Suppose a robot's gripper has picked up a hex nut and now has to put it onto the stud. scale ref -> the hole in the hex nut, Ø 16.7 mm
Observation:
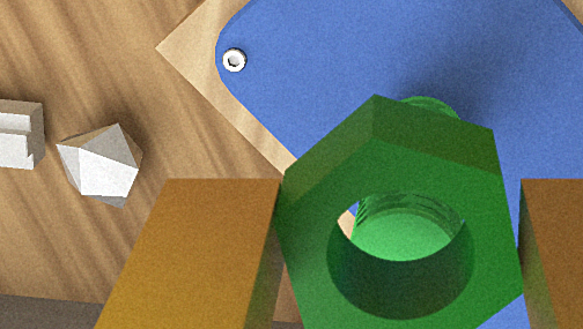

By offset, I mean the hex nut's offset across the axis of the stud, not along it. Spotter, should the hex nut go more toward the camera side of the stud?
No

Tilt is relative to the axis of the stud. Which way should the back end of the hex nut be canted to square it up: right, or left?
It should be canted left.
